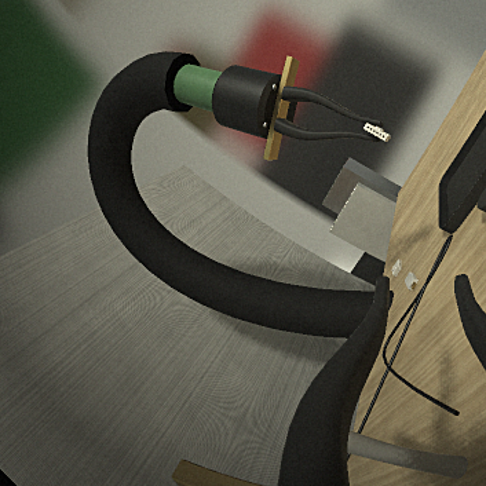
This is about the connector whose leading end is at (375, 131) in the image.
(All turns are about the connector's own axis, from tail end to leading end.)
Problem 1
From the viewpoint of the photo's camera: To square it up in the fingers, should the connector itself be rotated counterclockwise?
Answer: yes

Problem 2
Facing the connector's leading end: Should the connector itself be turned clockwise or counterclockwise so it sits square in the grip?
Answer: counterclockwise

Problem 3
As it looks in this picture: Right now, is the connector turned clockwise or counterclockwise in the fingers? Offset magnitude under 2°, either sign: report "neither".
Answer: clockwise
